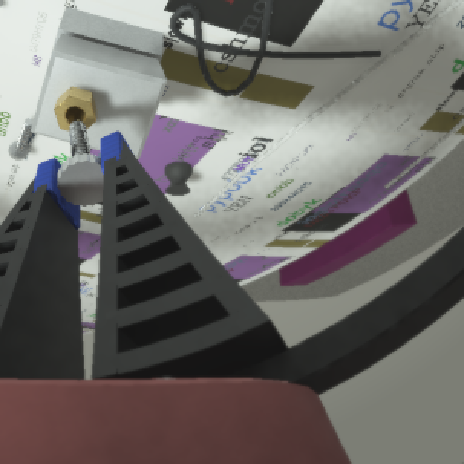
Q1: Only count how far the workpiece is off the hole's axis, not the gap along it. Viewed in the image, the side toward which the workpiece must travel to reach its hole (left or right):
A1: Left
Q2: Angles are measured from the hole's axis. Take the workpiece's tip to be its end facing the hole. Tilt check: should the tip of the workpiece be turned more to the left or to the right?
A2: right
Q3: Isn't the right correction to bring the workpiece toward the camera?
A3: Yes
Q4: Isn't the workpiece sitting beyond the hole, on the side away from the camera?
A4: Yes
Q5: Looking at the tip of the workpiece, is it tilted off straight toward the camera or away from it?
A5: Away
